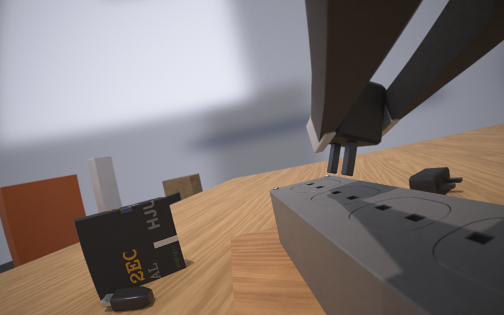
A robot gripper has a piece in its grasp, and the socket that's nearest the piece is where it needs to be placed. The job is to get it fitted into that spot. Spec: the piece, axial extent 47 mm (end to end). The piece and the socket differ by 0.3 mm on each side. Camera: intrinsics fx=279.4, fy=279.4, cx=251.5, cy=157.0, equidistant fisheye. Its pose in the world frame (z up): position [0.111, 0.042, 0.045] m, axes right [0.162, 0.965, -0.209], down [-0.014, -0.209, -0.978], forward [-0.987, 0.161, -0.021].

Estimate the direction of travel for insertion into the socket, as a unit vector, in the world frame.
[0.00, 0.00, -1.00]
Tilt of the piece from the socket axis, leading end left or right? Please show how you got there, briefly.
Leading end at (338, 174)
30 mm back along its center line: (346, 119)
If it were straight, that would be at (327, 119)
The difference has a component of 18.7 px right
At about 1.84 px/mm, that's 18.7 / 1.84 = 10.2 mm
Its top leans asin(10.2 / 30) = 20° that way, so its leading end points left
Final answer: Left
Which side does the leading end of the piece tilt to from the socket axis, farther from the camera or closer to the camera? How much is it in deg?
8° closer
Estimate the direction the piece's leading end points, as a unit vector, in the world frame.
[-0.03, -0.37, -0.93]
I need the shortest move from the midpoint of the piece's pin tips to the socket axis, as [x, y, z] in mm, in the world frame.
[-1.4, 1.8, 0.0]
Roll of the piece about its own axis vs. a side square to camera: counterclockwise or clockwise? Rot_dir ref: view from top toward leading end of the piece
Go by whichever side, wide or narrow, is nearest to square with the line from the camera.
Counterclockwise
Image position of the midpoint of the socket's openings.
(344, 194)
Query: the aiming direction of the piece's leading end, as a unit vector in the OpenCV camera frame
[-0.16, 0.99, -0.01]
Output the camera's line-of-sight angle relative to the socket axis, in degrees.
78
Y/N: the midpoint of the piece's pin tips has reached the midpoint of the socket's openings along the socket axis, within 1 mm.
No
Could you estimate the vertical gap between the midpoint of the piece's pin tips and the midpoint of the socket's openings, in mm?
12.0
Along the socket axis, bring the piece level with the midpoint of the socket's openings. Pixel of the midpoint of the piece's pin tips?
(342, 196)
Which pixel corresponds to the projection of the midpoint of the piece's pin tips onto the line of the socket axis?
(340, 173)
